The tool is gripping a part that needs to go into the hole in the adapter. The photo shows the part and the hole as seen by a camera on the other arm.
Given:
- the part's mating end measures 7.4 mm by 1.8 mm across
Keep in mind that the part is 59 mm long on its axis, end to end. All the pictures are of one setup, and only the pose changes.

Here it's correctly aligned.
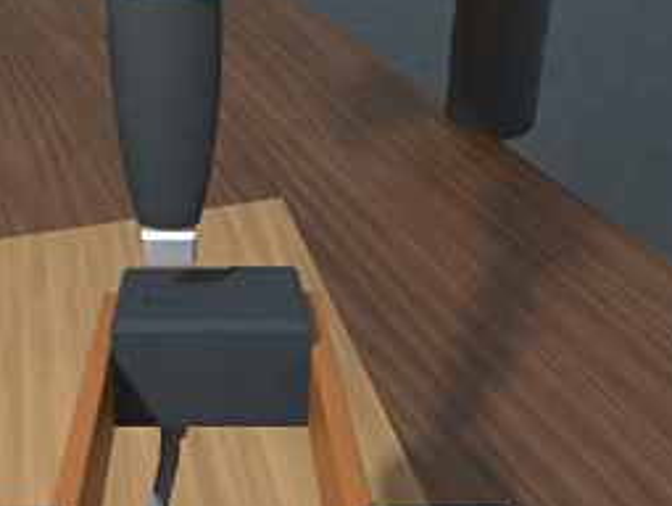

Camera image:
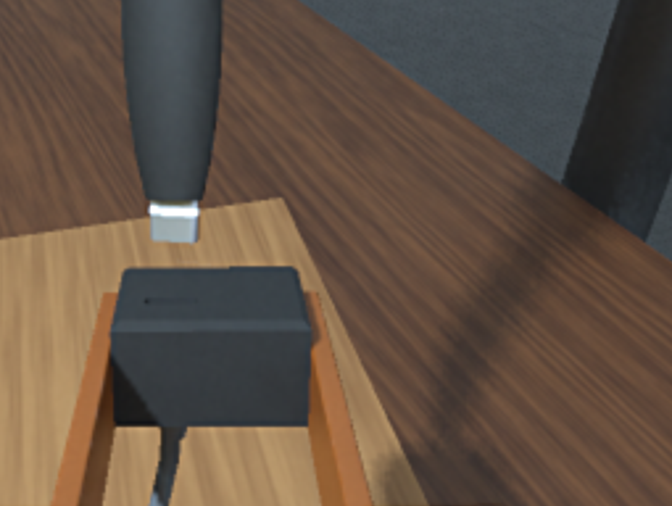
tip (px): (174, 240)
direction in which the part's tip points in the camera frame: [0.01, 0.98, 0.17]
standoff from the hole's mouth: 7.4 mm

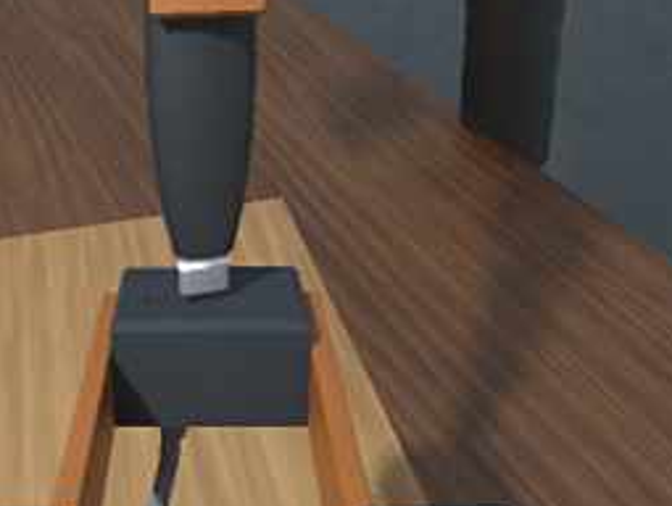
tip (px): (204, 289)
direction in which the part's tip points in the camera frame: [0.01, 0.92, 0.38]
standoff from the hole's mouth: 1.9 mm

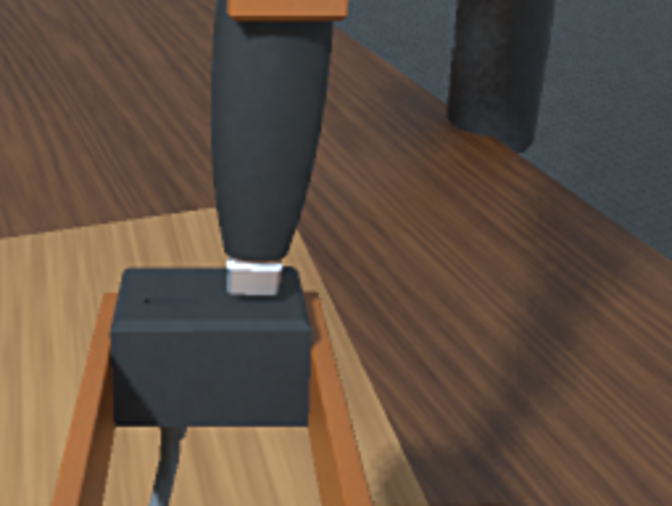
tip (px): (252, 291)
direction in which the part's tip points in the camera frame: [-0.05, 0.91, 0.42]
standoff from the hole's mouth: 2.3 mm

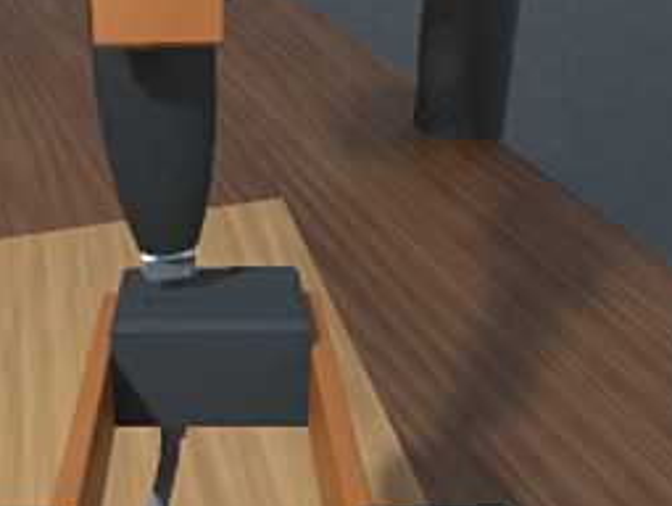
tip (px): (170, 274)
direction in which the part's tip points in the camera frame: [0.03, 0.76, 0.65]
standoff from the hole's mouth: 3.3 mm

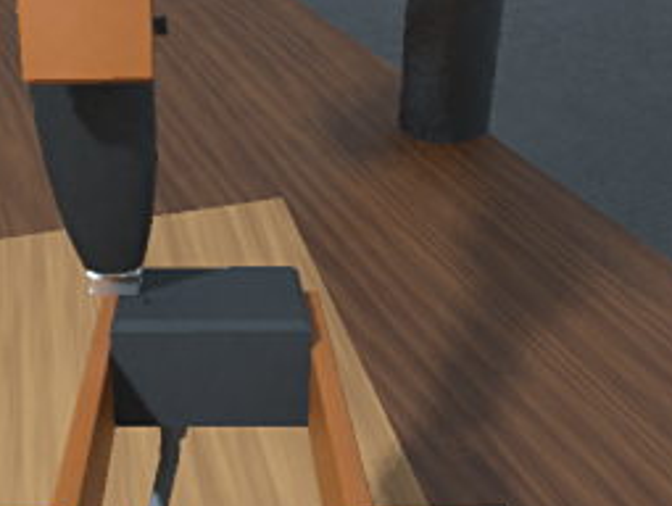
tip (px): (117, 291)
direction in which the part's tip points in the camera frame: [0.02, 0.73, 0.68]
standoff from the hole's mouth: 0.6 mm

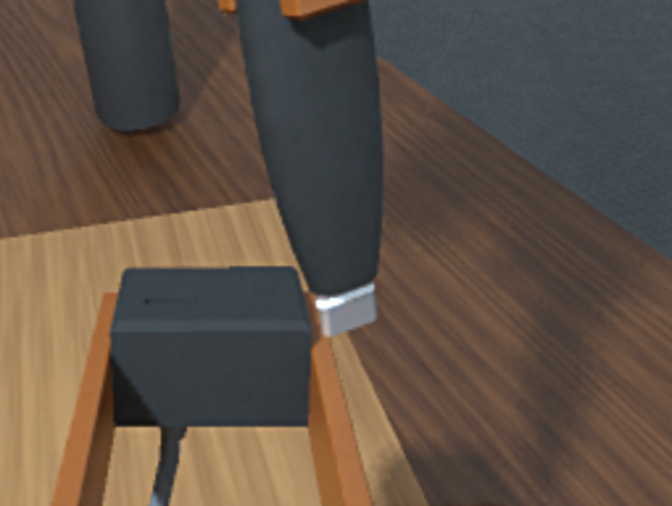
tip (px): (350, 325)
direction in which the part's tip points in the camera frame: [0.19, 0.91, 0.38]
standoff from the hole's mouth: 5.7 mm

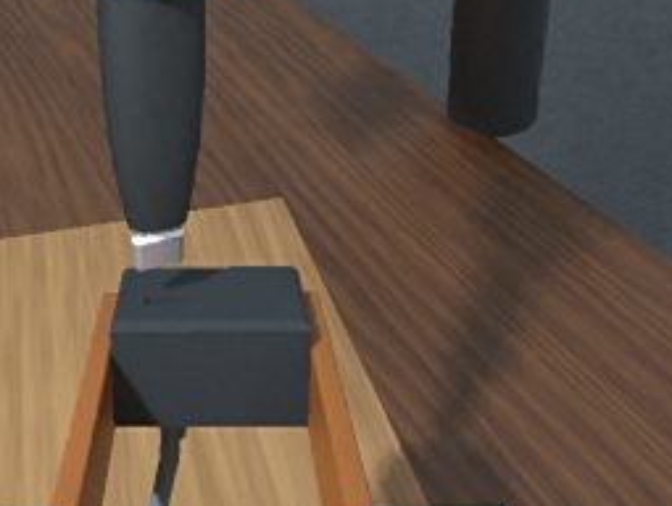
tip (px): (158, 264)
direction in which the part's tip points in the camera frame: [0.01, 0.94, 0.35]
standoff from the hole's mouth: 5.6 mm
